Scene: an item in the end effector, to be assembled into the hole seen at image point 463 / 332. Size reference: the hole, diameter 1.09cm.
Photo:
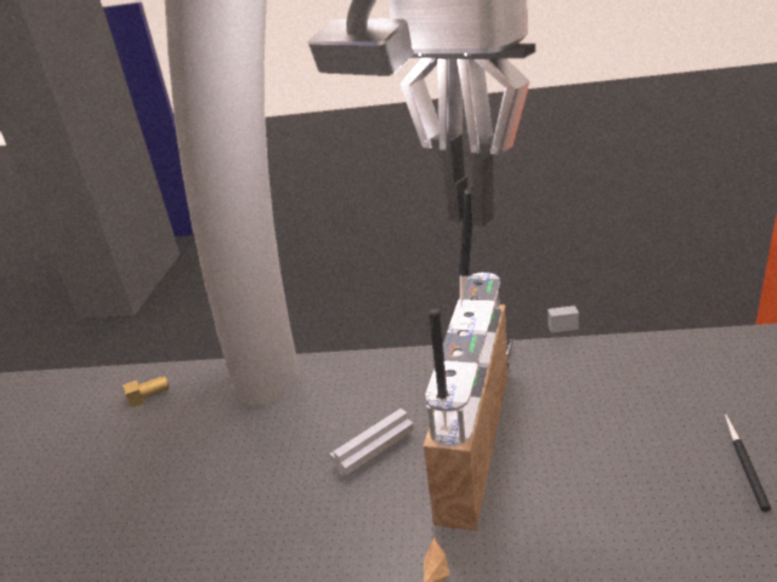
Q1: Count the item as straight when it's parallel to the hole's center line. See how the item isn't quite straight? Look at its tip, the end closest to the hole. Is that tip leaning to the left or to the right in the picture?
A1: Left
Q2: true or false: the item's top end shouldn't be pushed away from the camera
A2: false
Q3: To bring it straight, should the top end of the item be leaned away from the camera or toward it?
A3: Lean it 9 degrees away from the camera.
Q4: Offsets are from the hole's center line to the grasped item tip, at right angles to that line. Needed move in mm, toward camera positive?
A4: -12.5 mm
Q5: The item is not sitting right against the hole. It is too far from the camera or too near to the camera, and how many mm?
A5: Too near to the camera, by 12.5 mm.
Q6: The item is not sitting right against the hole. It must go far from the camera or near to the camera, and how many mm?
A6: Far from the camera, by 12.5 mm.
